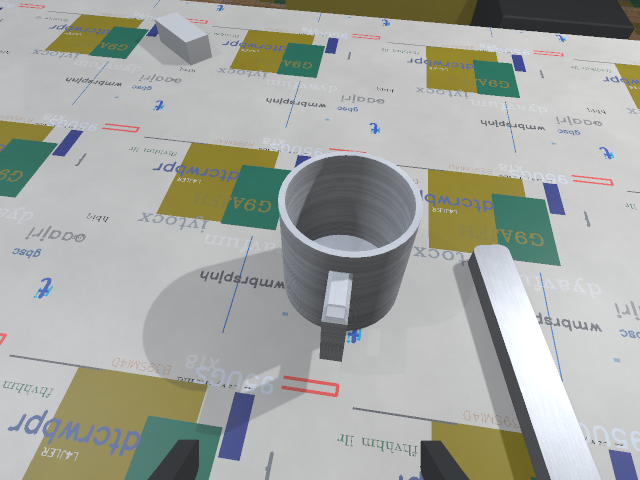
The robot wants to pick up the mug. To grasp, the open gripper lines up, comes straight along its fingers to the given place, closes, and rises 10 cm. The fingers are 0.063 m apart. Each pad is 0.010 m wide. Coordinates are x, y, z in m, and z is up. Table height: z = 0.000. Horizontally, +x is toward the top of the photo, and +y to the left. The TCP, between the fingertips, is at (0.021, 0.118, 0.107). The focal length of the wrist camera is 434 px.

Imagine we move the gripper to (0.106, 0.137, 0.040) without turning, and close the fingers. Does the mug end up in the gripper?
No.

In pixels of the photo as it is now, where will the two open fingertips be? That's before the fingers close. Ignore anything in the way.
(216, 306) and (335, 307)

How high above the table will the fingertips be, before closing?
0.040 m
